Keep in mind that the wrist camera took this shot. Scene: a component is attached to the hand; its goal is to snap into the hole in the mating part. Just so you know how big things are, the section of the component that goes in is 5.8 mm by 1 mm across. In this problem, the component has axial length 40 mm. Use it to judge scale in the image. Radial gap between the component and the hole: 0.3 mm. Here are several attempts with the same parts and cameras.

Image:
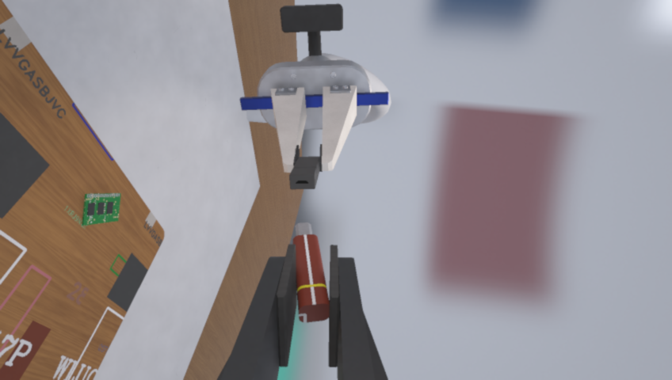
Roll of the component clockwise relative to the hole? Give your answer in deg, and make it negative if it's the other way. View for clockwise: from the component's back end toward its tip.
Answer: 3

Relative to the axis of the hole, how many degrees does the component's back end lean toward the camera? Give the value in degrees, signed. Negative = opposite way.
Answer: -8
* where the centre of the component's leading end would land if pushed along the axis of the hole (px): (313, 184)
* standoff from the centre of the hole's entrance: 44.9 mm

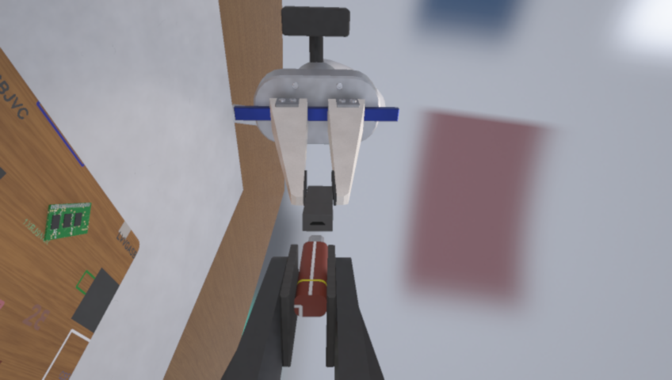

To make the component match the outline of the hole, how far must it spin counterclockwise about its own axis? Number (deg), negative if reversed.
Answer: 0

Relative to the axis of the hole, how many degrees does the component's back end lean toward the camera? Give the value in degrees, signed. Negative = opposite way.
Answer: 0

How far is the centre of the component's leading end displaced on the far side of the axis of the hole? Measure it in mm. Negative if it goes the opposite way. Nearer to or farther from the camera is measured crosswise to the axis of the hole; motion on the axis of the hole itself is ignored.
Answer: 0.0
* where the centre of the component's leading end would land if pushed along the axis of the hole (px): (317, 223)
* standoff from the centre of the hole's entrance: 11.4 mm

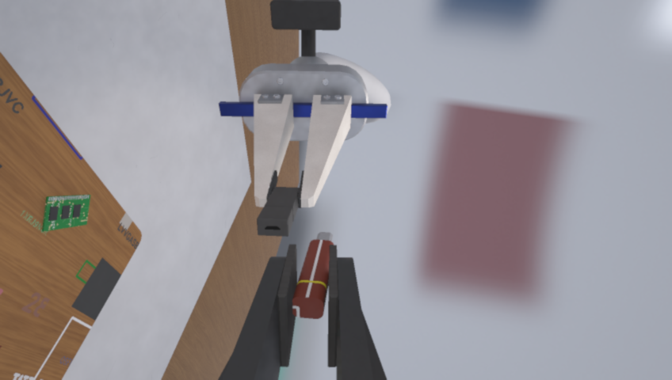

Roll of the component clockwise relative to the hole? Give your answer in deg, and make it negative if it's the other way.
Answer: 0

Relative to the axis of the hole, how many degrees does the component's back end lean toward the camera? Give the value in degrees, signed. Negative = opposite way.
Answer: -2

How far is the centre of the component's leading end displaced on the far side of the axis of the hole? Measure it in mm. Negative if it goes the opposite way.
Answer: -8.1
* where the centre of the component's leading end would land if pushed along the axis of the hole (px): (326, 224)
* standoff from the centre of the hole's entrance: 7.1 mm

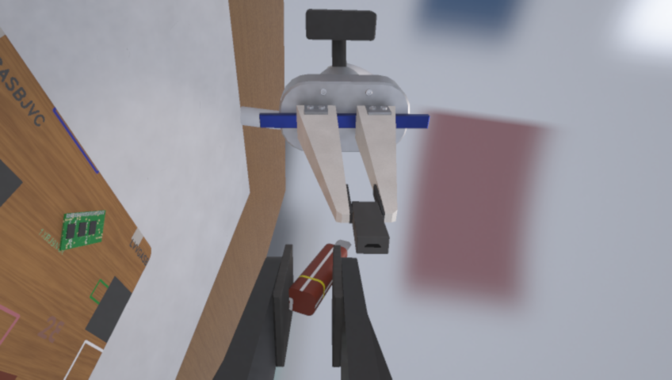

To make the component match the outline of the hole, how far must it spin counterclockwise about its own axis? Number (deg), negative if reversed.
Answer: 5

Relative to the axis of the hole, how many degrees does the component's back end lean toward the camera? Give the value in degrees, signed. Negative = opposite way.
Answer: 7

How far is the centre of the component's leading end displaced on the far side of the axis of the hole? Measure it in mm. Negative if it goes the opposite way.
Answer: -4.3
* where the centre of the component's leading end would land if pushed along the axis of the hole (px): (344, 240)
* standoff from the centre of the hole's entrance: 1.4 mm

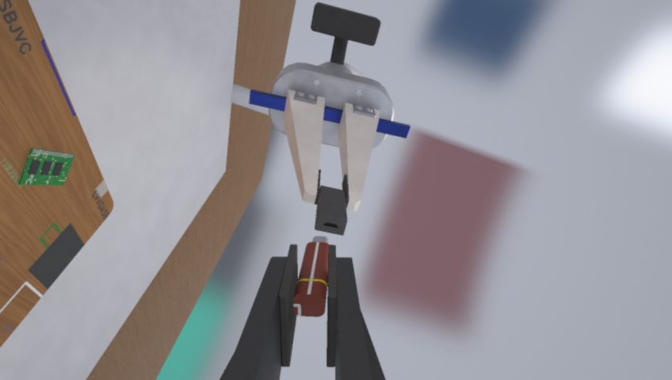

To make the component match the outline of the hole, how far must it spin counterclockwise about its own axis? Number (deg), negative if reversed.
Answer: -12

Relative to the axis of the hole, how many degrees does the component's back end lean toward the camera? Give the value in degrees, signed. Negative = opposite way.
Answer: 1

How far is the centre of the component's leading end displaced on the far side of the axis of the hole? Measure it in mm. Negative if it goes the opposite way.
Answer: -0.9
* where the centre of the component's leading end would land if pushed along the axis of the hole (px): (321, 222)
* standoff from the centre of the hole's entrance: 12.7 mm

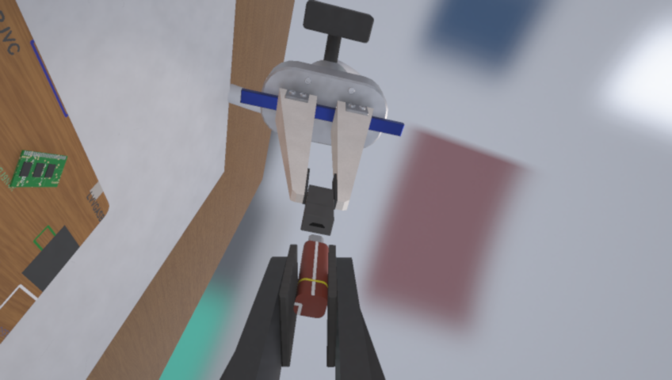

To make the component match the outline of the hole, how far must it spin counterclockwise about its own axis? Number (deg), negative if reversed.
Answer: 0

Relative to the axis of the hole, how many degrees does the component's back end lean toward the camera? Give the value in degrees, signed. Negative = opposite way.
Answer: 0

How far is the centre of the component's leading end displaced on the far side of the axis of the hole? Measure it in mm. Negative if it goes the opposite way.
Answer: 0.0
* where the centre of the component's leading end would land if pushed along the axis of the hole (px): (317, 225)
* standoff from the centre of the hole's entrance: 9.6 mm

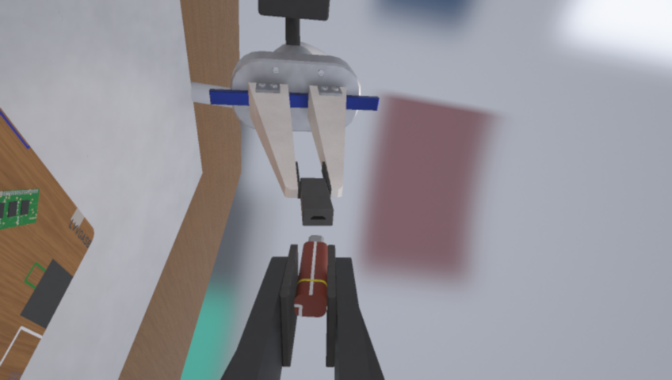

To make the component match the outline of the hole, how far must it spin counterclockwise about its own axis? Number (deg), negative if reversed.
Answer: 0

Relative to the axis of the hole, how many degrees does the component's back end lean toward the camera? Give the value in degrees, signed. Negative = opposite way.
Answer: 4

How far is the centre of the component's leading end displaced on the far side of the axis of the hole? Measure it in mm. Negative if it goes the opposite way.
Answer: 1.3
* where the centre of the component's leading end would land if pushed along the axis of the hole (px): (314, 221)
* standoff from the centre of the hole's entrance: 12.0 mm

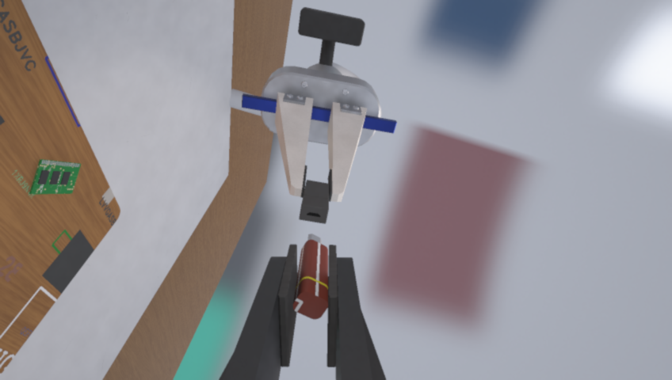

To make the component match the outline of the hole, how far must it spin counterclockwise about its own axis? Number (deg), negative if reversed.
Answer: 20

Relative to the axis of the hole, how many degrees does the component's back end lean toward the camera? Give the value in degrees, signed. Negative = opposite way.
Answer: 0

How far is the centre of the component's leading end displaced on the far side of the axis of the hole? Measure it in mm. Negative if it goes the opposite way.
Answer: -2.7
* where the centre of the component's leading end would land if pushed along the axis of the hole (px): (318, 209)
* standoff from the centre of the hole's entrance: 26.4 mm
